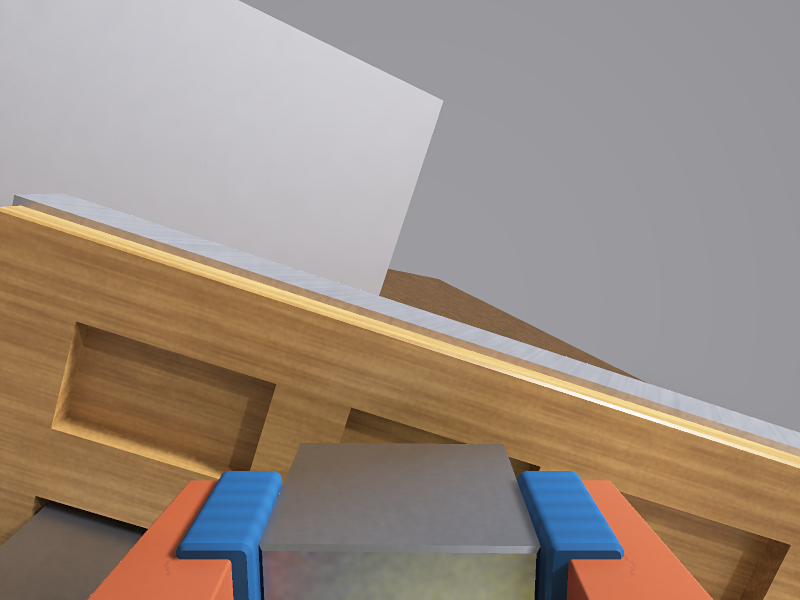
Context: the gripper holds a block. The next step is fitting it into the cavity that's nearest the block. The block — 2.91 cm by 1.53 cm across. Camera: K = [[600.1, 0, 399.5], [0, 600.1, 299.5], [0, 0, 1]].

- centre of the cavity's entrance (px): [428, 487]
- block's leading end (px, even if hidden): [402, 490]
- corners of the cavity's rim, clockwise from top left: [351, 407], [540, 466], [501, 563], [317, 508]
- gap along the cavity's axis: 10 mm
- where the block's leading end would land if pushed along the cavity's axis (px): [401, 459]
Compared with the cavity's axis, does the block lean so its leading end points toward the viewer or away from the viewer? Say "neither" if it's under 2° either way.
neither
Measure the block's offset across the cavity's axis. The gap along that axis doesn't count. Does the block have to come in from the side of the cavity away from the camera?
No
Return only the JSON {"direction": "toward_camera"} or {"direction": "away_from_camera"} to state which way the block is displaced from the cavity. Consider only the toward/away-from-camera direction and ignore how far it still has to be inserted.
{"direction": "toward_camera"}
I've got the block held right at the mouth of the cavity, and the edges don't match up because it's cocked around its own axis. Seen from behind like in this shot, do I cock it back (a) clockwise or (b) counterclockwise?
a
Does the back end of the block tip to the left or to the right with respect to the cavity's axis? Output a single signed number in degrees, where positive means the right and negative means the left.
-1
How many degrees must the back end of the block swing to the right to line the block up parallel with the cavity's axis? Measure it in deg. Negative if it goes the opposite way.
1
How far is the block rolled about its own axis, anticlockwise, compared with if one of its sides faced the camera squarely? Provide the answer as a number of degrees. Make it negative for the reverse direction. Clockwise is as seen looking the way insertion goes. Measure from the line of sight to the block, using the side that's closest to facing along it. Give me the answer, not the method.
1
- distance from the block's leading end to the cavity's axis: 7 mm
